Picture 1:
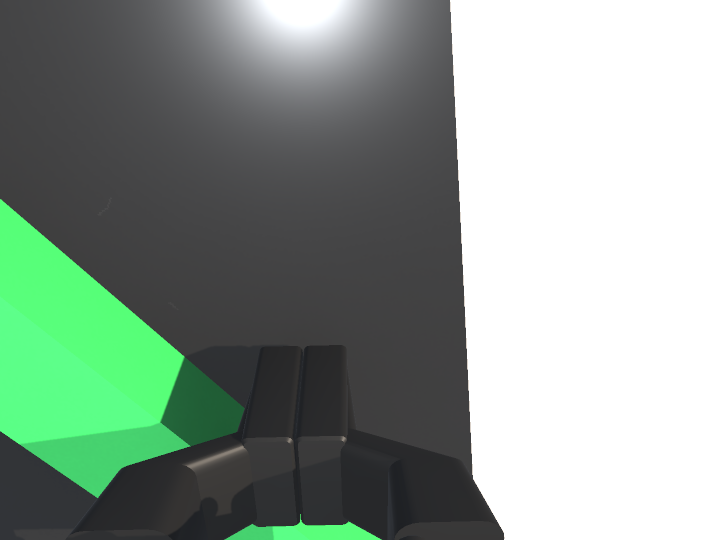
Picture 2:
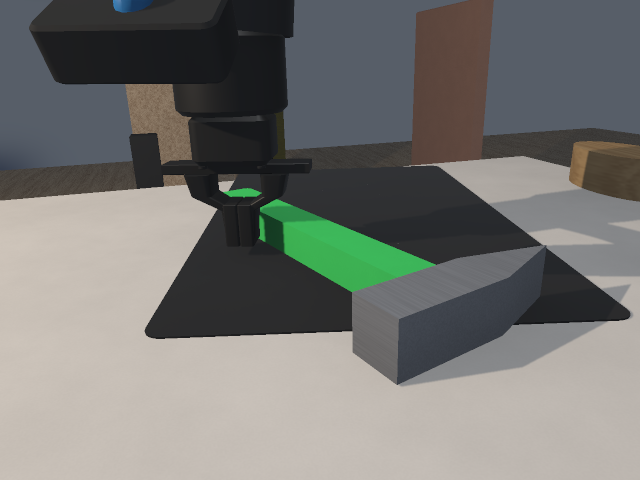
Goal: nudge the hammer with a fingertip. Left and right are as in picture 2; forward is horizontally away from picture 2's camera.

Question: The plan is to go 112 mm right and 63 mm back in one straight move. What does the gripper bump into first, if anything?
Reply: The hammer
